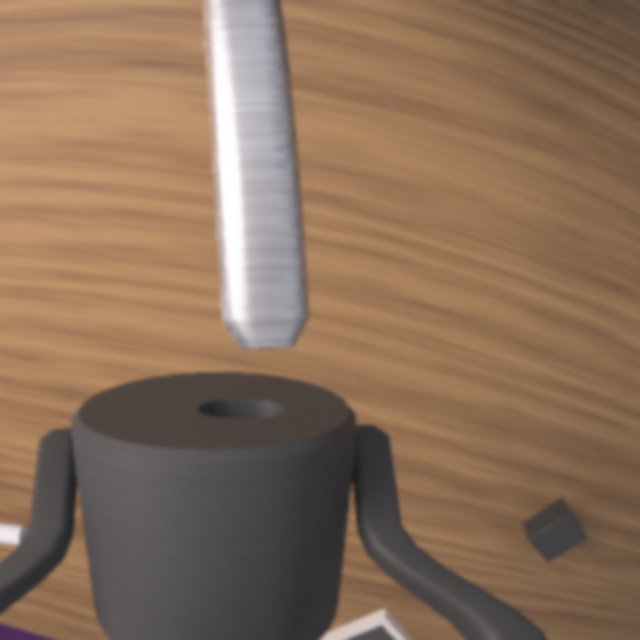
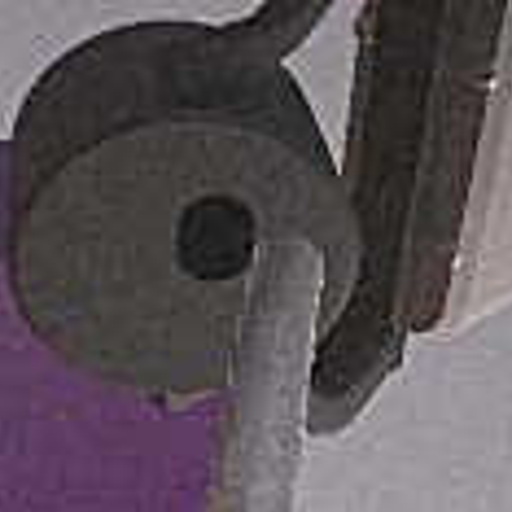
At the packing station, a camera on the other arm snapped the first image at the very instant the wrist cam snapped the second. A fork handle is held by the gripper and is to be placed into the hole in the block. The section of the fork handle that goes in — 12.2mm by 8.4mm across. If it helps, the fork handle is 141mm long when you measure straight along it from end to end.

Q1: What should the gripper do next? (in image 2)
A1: Tilt the fork handle's tail end 13° right, pivoting on its leading end. Move the fork handle 8.0 mm left and 1.1 mm away from the camera. Then push it straight in.
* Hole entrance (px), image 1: (241, 408)
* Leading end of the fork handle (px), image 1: (267, 347)
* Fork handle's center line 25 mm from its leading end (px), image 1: (256, 175)
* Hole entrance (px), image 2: (215, 239)
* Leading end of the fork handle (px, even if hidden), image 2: (287, 258)
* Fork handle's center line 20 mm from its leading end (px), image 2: (273, 349)
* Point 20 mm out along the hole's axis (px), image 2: (233, 318)
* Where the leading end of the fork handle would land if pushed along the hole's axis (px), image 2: (275, 218)
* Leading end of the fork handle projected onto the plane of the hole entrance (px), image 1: (266, 422)
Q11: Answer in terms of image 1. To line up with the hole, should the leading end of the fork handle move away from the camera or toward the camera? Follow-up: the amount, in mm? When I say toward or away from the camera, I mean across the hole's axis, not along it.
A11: 7.1 mm away
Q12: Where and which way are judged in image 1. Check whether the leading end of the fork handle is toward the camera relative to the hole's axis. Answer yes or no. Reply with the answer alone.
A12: Yes
